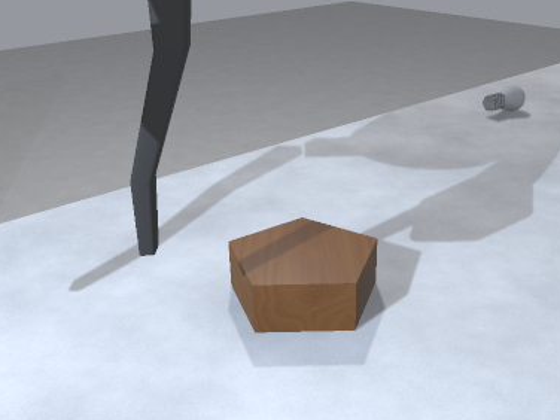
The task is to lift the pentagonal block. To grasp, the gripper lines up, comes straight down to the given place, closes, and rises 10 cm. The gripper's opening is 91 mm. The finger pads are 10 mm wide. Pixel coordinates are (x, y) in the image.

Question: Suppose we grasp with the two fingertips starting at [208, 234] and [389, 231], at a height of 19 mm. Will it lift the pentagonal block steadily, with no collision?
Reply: No
